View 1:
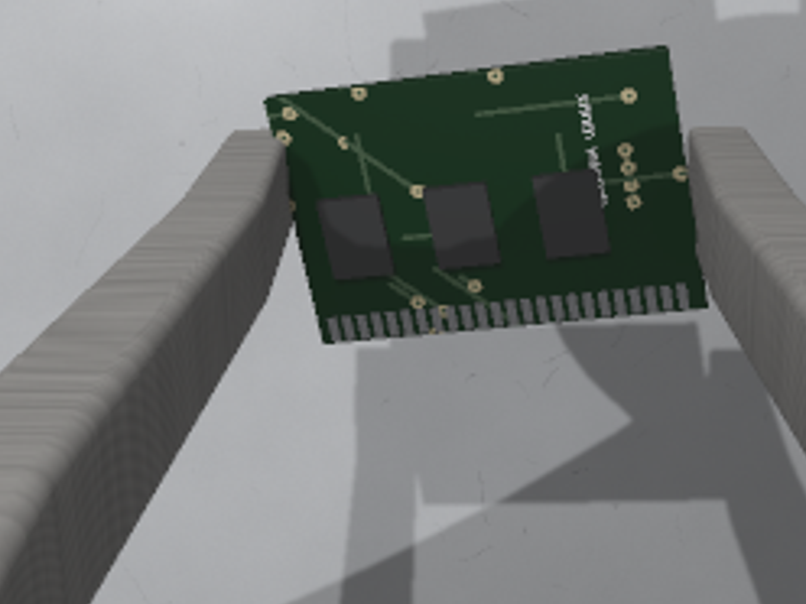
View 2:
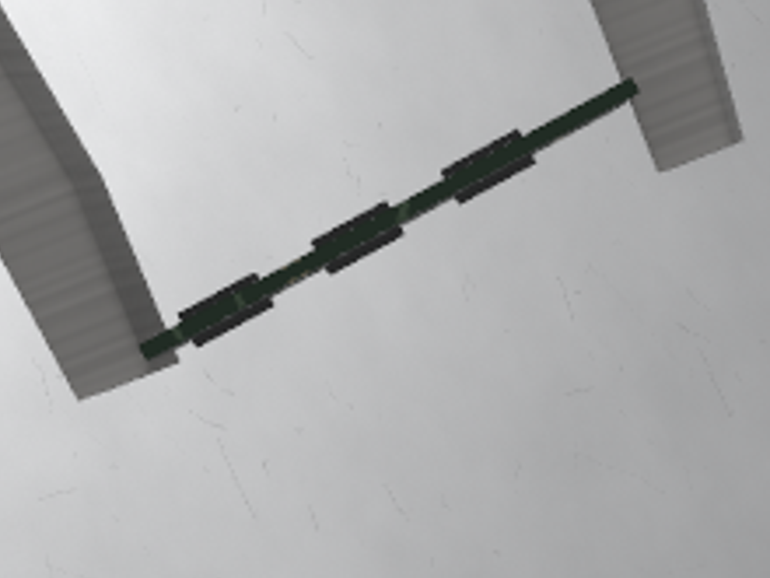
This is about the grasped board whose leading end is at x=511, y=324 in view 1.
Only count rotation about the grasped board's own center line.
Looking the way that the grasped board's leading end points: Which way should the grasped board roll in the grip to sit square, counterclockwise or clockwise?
Counterclockwise

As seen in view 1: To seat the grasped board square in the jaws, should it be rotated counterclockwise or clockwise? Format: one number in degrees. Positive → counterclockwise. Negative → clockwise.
7
